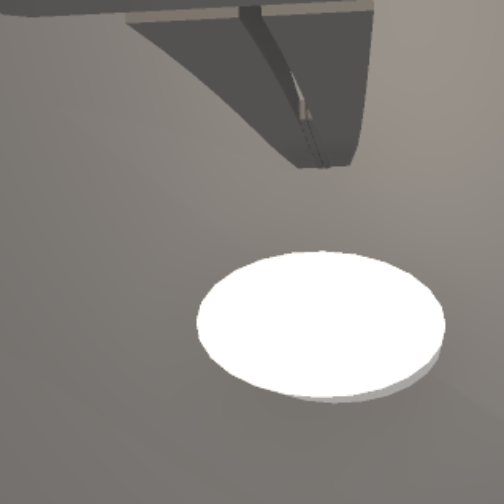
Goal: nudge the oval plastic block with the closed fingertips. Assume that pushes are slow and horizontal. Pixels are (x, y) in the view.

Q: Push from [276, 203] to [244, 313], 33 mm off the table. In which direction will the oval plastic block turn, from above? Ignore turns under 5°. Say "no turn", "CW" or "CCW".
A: CCW
